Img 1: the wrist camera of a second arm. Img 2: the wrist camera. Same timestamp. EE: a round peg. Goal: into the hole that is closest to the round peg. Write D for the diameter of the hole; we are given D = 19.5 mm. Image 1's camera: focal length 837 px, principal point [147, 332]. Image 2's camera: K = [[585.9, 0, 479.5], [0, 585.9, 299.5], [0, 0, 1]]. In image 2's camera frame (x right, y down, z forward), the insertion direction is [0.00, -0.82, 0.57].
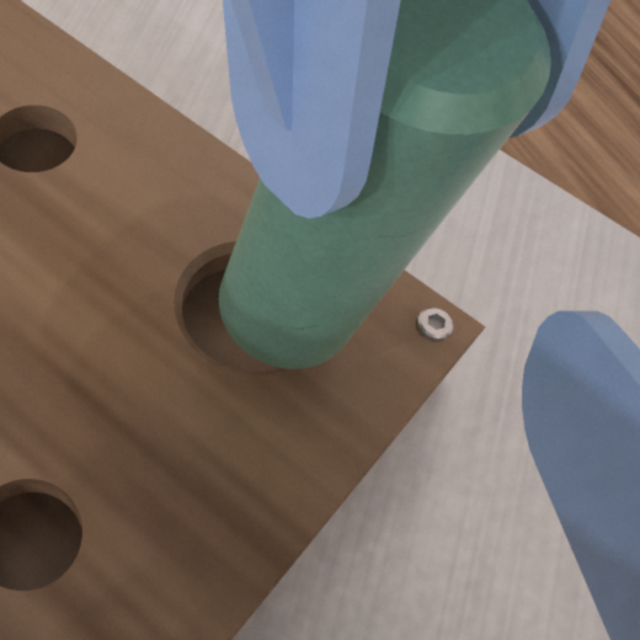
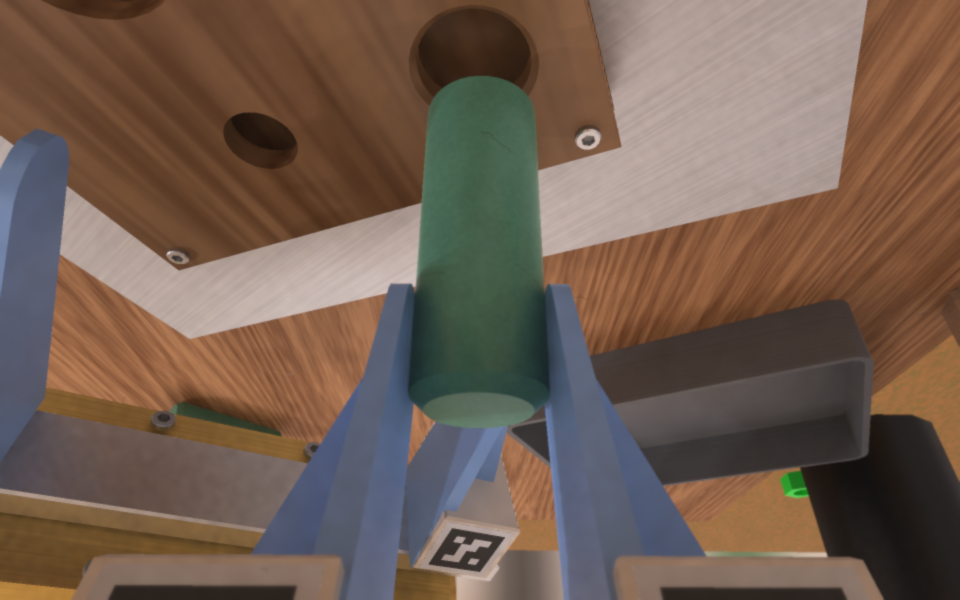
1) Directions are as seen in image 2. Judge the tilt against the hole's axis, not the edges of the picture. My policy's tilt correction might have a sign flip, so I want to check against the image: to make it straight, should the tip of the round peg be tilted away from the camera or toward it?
The tip should be tilted away from the camera.
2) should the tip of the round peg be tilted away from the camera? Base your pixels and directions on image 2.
yes
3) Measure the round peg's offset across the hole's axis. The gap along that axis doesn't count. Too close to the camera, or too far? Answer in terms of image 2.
Too far.
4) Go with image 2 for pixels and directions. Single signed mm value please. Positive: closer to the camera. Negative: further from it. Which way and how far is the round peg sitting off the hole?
-5
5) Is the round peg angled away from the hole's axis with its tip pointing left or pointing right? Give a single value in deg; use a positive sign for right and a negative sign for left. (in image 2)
0
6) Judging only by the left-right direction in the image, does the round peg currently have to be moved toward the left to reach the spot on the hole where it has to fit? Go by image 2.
Yes
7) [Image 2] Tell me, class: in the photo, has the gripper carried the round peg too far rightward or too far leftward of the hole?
It has carried it too far rightward.
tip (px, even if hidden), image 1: [283, 310]
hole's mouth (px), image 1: [251, 305]
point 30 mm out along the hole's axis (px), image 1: [293, 166]
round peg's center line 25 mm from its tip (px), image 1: [338, 212]
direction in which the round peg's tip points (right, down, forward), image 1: [-0.08, 0.39, 0.92]
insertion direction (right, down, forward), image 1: [-0.04, 0.47, 0.88]
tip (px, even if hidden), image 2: [481, 111]
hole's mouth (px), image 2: [473, 68]
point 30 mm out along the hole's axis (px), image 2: [471, 197]
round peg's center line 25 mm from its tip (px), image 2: [480, 231]
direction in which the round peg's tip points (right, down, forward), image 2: [0.01, -0.87, 0.49]
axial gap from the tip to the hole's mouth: 5 mm
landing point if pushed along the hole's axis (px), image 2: [481, 92]
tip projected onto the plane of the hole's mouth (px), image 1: [277, 328]
